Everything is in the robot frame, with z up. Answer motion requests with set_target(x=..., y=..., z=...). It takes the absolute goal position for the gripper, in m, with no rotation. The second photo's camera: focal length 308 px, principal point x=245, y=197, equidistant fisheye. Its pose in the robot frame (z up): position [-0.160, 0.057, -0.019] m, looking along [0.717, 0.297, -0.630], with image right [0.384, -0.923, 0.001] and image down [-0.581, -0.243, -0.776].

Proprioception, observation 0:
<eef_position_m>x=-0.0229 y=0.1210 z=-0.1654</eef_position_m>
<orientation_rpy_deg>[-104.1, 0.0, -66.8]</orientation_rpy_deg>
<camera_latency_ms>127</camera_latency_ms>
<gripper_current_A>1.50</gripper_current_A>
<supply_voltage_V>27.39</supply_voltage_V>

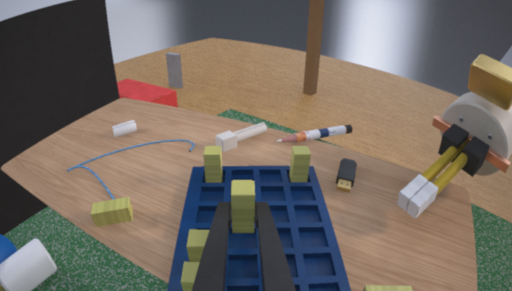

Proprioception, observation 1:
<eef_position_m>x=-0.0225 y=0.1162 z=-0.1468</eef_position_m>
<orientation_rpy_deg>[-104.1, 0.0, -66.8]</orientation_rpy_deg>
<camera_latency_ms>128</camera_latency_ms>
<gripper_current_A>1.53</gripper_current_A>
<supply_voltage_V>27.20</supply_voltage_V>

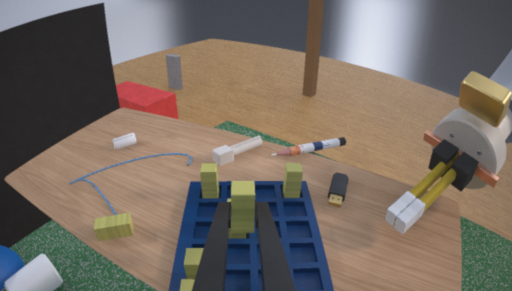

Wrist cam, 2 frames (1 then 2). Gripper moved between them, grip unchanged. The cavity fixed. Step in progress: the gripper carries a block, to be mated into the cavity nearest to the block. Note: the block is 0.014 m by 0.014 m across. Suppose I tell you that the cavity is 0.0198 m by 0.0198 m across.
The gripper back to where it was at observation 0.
set_target(x=-0.0229, y=0.1210, z=-0.1654)

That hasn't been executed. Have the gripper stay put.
set_target(x=-0.0225, y=0.1162, z=-0.1468)
